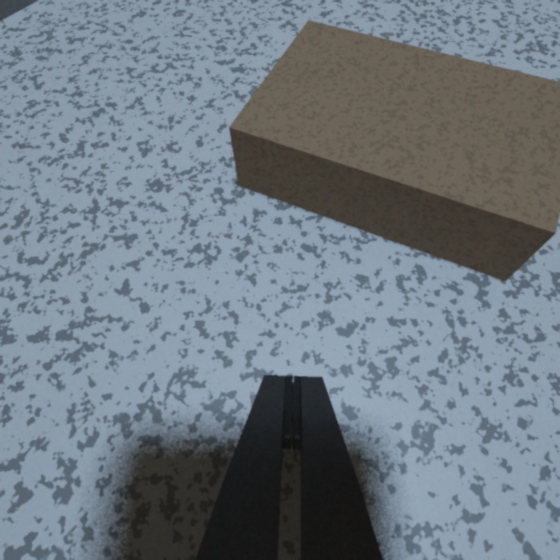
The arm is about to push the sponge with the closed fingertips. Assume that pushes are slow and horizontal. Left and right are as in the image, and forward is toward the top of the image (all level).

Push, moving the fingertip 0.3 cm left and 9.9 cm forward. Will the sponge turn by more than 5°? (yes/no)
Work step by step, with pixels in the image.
The push goes from (293, 380) to (281, 131).
In the image, it goes mostly up.
The center of mass is at (398, 139). Projected to the push's height, it's at (393, 157).
The push's line passes left of the center of mass.
Pushing up, left of the center of mass, turns it clockwise.
Answer: yes

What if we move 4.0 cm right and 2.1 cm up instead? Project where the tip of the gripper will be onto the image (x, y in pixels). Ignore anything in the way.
(467, 357)
